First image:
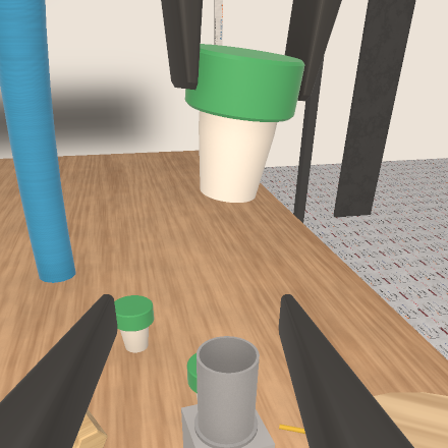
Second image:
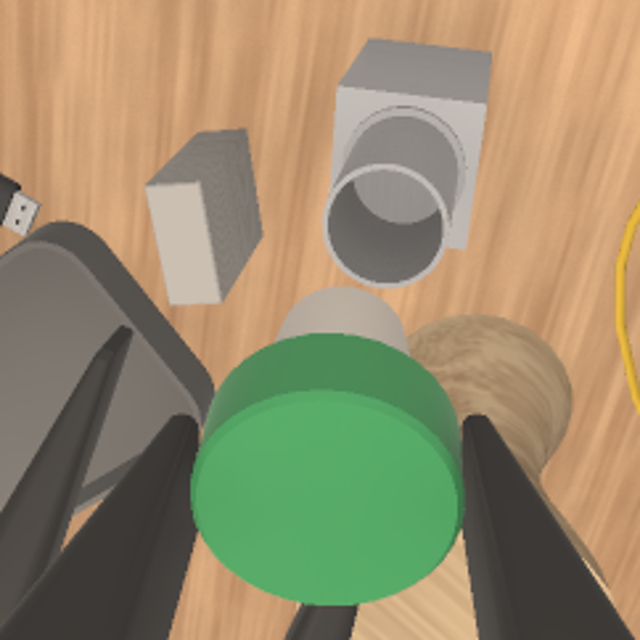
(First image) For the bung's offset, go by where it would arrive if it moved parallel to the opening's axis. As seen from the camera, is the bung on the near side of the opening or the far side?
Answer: far
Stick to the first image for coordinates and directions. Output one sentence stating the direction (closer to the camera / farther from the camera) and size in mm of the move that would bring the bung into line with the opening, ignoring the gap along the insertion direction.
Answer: Move it 4.8 mm closer to the camera.
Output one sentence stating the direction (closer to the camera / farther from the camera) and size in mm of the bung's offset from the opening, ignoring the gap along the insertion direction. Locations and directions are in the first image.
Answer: The bung is 4.8 mm farther from the camera.
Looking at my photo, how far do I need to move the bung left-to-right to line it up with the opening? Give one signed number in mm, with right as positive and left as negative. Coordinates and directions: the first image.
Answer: +1.5 mm
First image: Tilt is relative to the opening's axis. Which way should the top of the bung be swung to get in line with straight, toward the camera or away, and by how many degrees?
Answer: Away from the camera, 3°
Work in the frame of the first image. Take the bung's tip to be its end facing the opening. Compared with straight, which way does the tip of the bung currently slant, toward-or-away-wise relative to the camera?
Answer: Away from the camera
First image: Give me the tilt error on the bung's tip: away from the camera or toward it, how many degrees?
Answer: Away from the camera, 3°
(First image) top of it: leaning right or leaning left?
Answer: right
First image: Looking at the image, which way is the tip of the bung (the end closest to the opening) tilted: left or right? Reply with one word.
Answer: left
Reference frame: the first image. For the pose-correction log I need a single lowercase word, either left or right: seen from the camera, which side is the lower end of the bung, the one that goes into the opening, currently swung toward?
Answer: left
